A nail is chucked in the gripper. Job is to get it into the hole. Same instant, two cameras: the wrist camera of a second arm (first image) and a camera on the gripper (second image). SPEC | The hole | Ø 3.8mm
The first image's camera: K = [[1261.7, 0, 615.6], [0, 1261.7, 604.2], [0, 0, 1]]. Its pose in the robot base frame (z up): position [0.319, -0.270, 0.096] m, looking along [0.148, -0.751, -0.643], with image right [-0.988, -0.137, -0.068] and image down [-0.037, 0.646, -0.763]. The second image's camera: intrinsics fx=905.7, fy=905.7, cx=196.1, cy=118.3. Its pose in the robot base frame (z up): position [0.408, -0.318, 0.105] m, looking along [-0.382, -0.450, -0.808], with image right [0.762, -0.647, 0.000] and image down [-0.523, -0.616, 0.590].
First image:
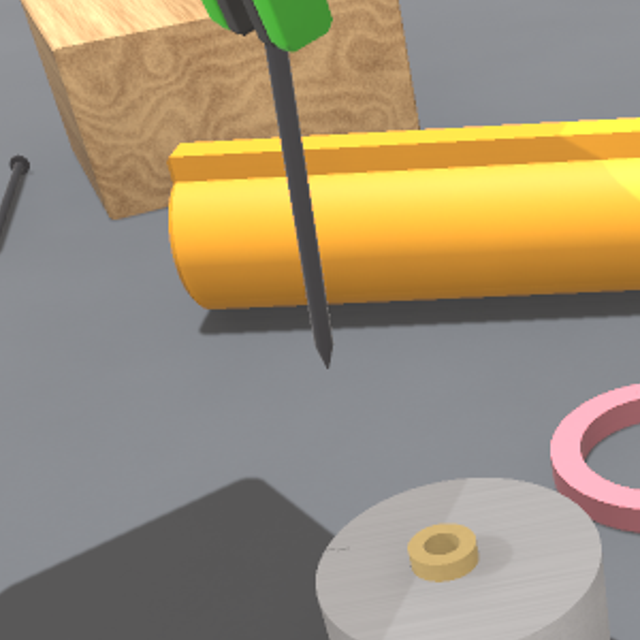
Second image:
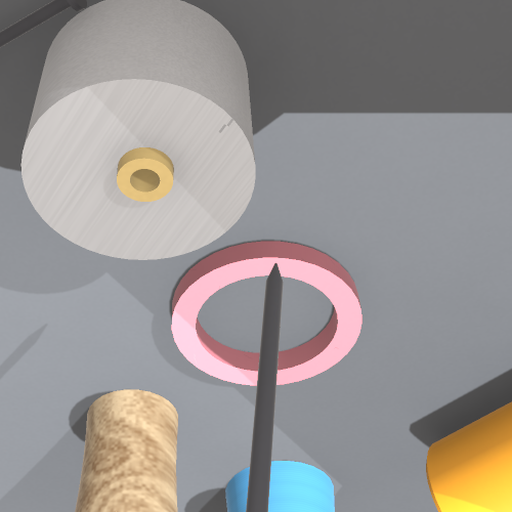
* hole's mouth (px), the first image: (441, 543)
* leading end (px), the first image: (327, 368)
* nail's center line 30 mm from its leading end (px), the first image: (280, 73)
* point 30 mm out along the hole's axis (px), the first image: (388, 272)
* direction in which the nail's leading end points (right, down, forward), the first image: [-0.03, 0.71, 0.71]
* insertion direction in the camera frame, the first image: [0.07, 0.76, 0.64]
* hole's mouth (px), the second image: (144, 180)
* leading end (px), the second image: (275, 263)
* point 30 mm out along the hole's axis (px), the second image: (130, 378)
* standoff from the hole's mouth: 15.0 mm
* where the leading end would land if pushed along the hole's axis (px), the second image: (267, 177)
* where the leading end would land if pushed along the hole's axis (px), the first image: (357, 488)

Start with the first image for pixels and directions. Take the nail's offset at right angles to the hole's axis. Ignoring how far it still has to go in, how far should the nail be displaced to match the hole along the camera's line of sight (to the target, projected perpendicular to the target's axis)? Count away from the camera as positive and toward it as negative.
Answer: -13.3 mm

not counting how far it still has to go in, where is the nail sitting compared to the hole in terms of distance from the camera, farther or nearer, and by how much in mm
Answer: farther, 13.3 mm

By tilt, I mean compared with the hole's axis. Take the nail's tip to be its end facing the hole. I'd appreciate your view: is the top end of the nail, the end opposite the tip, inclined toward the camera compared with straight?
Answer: Yes

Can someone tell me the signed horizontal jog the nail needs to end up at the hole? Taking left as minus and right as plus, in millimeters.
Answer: +7.4 mm

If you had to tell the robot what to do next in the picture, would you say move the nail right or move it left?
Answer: I'd say move it right.

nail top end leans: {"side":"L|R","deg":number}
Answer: {"side":"R","deg":4}

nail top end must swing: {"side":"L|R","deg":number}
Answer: {"side":"L","deg":4}
